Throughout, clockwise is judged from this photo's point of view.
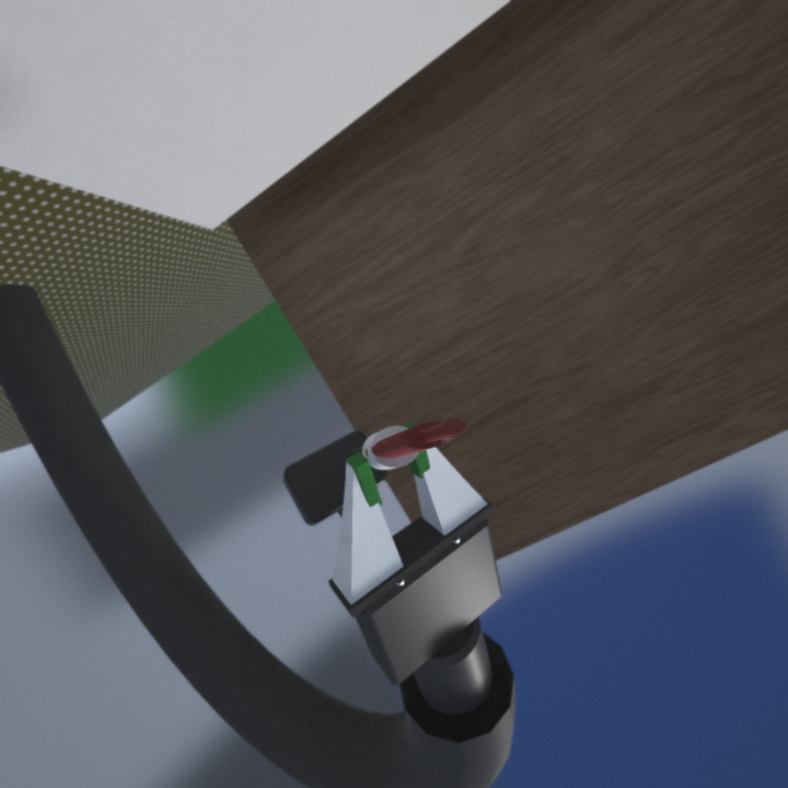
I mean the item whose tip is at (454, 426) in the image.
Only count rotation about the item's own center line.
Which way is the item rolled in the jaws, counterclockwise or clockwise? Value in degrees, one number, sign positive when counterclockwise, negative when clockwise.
-18
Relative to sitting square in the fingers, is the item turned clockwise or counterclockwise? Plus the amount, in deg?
Clockwise, 18 degrees
